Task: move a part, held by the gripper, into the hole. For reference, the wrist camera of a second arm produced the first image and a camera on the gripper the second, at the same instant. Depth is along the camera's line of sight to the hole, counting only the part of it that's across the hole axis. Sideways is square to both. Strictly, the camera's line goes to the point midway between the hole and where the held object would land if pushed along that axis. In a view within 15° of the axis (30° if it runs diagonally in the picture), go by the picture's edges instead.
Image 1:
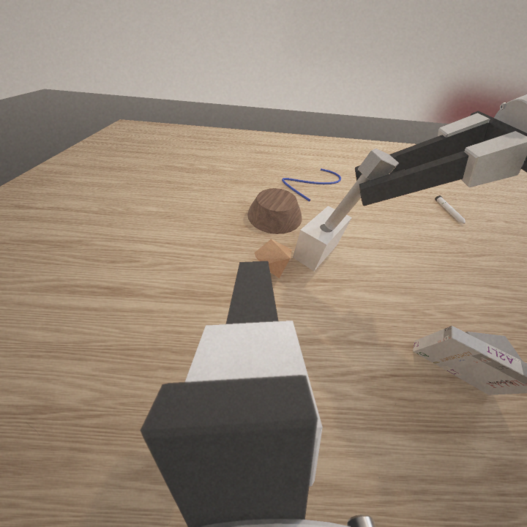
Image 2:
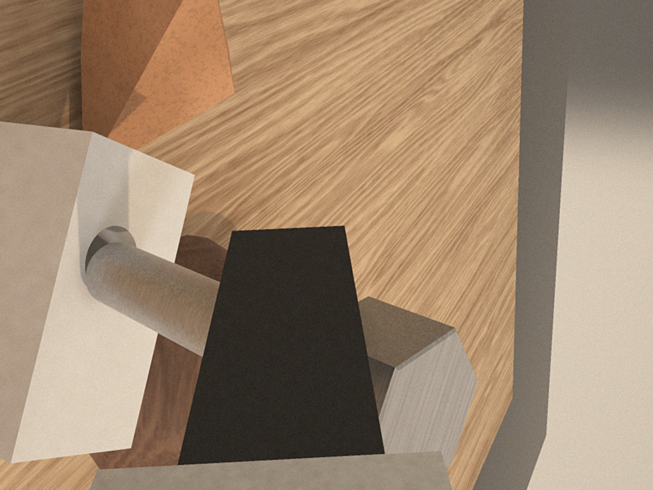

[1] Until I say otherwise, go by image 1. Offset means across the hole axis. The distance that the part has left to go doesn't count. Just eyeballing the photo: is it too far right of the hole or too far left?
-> It's too far right.

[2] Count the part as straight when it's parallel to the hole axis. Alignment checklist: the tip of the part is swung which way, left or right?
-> left

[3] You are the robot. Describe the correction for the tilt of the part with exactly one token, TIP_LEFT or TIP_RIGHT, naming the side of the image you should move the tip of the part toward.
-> TIP_RIGHT

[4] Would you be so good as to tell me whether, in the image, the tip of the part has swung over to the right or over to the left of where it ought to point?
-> It has swung 13° over to the left.

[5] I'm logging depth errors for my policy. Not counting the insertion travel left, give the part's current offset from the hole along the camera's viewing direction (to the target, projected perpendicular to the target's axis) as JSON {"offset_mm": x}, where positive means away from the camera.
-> {"offset_mm": 2.2}

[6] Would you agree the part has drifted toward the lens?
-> No
